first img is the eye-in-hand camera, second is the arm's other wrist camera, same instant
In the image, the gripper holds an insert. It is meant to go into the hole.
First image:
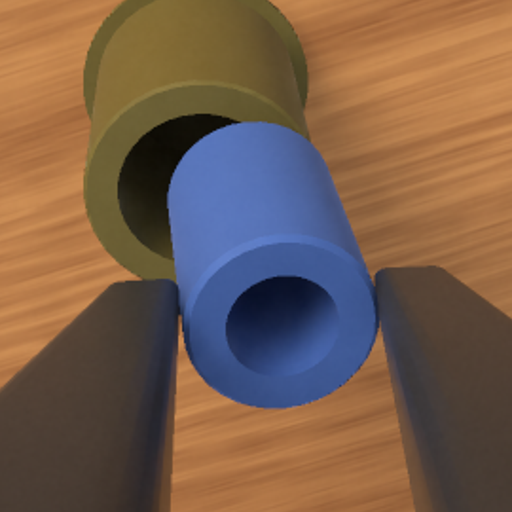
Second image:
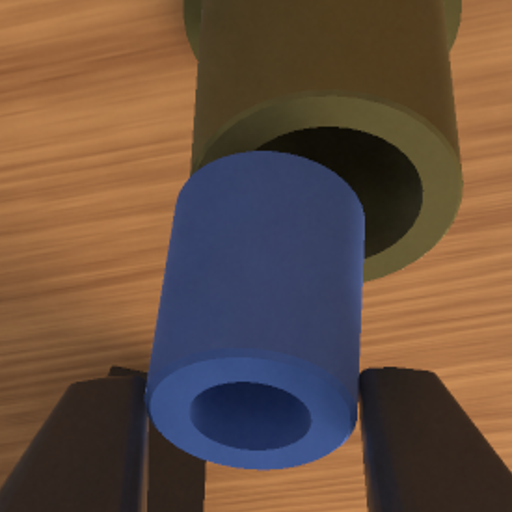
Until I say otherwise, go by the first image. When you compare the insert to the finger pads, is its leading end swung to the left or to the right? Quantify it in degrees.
6° left

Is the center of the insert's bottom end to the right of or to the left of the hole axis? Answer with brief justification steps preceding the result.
Leading end at x=250, y=197, hole at x=201, y=190
Gap along the axis ≈ 2.7 mm
Pushed straight in, it lands at x=249, y=185
Its miss has a component of 48.1 px to the right
Scale that way ≈ 8.84 px/mm
Offset = 48.1 / 8.84 = 5.4 mm
=> right
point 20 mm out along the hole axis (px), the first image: x=206, y=298
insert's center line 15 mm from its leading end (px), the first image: x=270, y=277
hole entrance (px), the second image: x=325, y=200
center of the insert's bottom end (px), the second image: x=269, y=222
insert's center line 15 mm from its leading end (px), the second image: x=257, y=346
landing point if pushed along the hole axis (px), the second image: x=270, y=202
